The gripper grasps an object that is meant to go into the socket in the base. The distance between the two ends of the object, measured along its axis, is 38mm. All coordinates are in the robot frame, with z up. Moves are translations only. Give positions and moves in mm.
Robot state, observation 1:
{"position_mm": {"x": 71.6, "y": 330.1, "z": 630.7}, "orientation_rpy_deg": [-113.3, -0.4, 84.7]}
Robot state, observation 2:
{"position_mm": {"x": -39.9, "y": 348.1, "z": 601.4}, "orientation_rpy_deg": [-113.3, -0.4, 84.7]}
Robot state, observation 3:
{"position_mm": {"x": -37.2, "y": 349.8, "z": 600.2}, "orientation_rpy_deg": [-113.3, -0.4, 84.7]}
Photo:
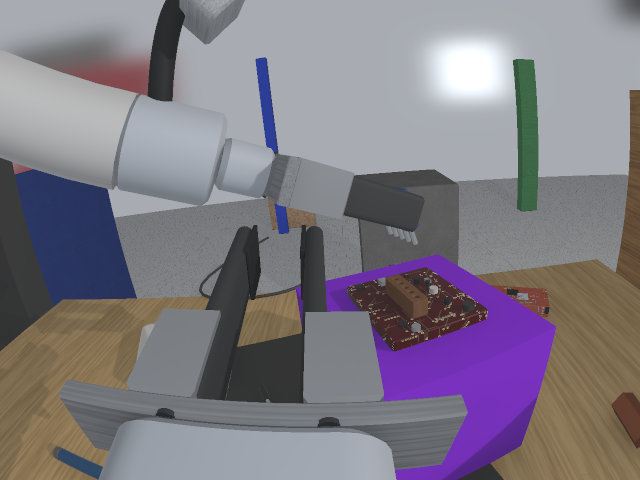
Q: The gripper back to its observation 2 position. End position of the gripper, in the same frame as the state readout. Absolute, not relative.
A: {"x": -39.9, "y": 348.1, "z": 601.4}
